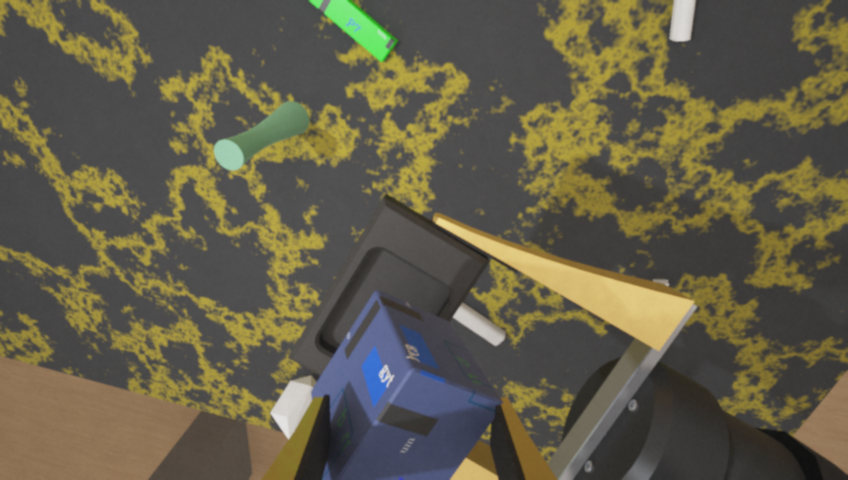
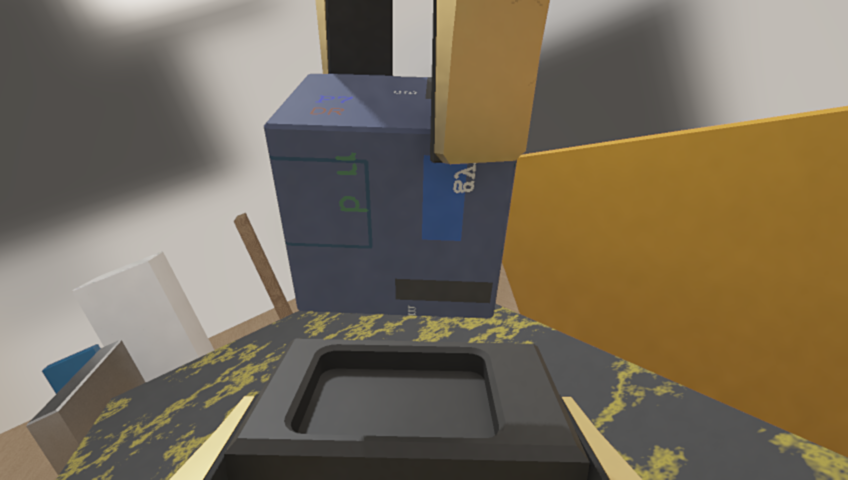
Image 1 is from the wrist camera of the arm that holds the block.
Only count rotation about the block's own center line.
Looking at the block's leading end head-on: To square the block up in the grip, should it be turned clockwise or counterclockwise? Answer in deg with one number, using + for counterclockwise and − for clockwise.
-33
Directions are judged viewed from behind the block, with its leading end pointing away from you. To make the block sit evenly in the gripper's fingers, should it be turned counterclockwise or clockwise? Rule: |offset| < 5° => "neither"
Counterclockwise
